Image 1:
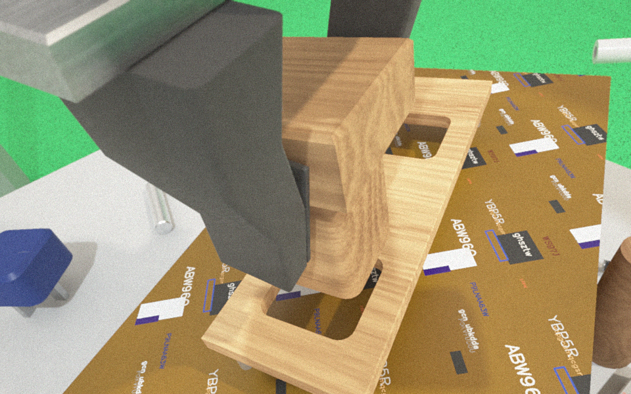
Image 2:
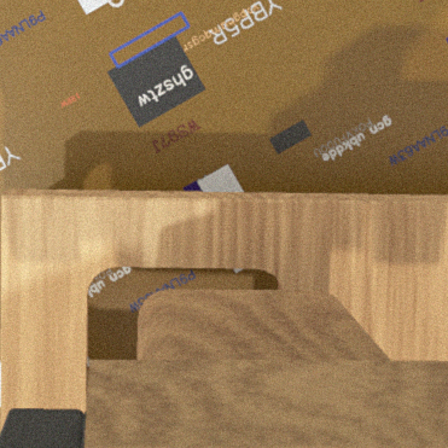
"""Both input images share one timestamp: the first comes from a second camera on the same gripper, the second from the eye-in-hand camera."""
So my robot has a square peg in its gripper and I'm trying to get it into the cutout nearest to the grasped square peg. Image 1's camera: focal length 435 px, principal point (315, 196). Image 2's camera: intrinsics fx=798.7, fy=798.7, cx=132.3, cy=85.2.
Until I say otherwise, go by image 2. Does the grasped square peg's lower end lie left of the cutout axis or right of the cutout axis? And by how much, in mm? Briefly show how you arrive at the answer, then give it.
Tip at (240, 390), cutout at (184, 364)
Gap along the axis ≈ 7.9 mm
Pushed straight in, it lands at (233, 367)
Its miss has a component of 46.3 px right
Scale that way ≈ 6.45 px/mm
Offset = 46.3 / 6.45 = 7.2 mm
Answer: 7.2 mm right
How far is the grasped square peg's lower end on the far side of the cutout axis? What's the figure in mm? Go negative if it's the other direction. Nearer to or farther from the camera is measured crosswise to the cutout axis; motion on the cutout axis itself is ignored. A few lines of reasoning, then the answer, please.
Image 2: tip at (240, 390), cutout at (184, 364)
Image 1: tip at (329, 250), cutout at (322, 285)
Let g be the gap along the axis, d the offset away from image 2's camera, and s the offset to the right in image 2
s ≈ 7.2 mm
In image 2 it looks 4.7 mm out along the axis: 0.39 g + 0.92 d - 0.06 s = 4.7
In image 1 it looks 9.2 mm out along the axis: 0.61 g - 0.34 d + 0.72 s = 9.2
Solving: g = 7.8 mm, d = 2.3 mm
Answer: 2.3
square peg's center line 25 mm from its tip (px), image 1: (315, 187)
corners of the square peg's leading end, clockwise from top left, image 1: (310, 209), (392, 227), (355, 301), (265, 274)
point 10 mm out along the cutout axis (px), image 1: (316, 264)
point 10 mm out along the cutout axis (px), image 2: (189, 393)
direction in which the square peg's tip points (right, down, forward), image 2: [-0.03, -0.06, 1.00]
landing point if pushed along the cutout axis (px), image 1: (334, 266)
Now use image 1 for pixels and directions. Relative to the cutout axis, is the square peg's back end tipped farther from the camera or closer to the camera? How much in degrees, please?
1 deg farther
